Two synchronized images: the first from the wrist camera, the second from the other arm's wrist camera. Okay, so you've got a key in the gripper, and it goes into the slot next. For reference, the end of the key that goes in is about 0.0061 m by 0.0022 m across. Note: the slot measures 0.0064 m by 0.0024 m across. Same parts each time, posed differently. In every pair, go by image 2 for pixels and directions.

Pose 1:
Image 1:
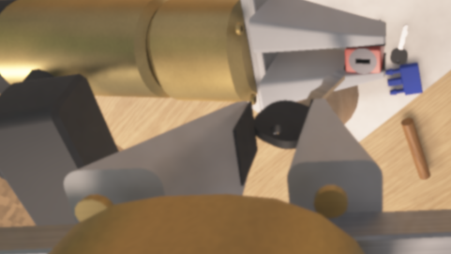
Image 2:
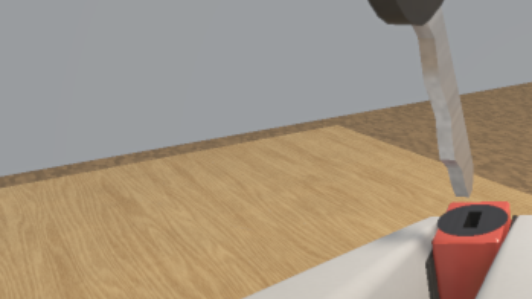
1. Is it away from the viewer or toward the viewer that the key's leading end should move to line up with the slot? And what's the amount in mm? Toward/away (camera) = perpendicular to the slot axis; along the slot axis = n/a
7.6 mm away
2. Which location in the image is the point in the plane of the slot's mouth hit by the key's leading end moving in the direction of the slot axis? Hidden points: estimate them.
(469, 241)
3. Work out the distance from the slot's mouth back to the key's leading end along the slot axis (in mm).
8.5

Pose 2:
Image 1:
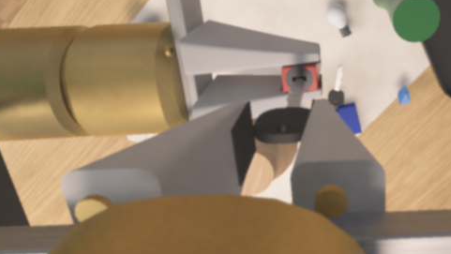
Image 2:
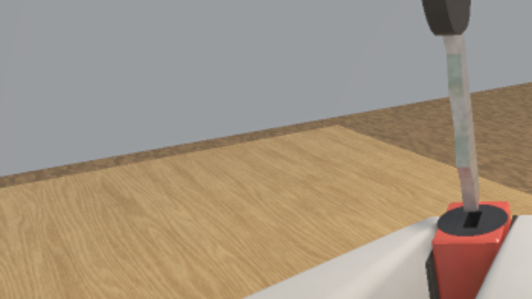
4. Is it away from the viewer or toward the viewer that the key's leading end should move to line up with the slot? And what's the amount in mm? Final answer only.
0.0 mm
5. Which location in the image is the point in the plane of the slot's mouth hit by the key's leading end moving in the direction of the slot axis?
(472, 219)
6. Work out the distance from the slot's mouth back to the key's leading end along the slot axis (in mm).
2.1

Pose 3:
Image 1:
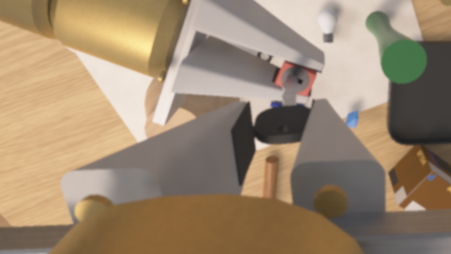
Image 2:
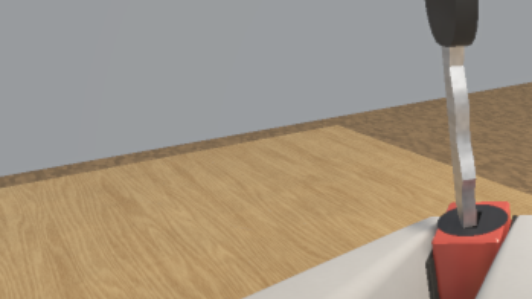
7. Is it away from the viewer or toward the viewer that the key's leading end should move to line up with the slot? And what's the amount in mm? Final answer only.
2.3 mm away
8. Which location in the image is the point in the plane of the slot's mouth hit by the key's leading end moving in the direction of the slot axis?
(468, 226)
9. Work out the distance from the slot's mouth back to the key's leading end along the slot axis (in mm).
0.3

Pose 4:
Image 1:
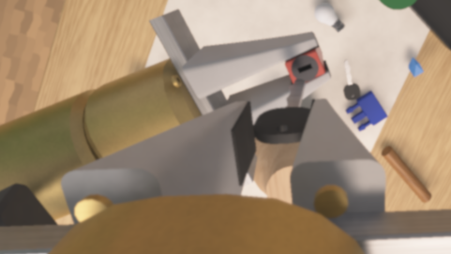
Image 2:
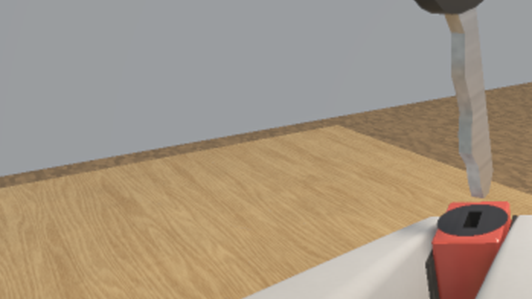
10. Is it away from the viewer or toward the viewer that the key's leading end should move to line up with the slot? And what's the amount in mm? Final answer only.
4.2 mm away
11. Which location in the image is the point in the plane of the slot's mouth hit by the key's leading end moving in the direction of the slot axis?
(483, 229)
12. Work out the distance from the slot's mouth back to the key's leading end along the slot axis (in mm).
6.4
